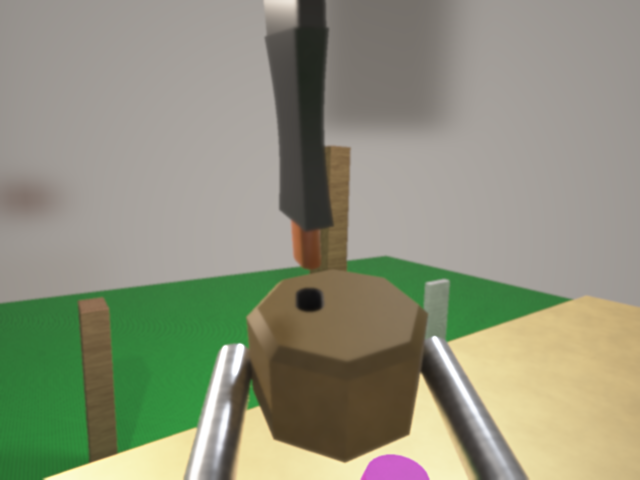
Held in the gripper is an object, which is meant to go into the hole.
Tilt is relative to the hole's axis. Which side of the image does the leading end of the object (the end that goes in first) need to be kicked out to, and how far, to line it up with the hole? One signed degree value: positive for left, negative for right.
2°
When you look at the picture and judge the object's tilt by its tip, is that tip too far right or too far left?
The tip is too far right.
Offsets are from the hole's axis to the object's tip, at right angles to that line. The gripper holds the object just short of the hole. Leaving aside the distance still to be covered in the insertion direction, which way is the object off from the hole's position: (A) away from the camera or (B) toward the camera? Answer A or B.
A
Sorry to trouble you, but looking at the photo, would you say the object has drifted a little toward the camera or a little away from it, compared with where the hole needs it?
away
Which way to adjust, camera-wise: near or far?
Near.
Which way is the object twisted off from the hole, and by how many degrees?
Counterclockwise, 22°
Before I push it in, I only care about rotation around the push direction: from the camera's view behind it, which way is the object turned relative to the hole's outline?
Counterclockwise
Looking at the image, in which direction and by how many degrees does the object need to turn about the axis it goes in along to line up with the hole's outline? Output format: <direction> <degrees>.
clockwise 22
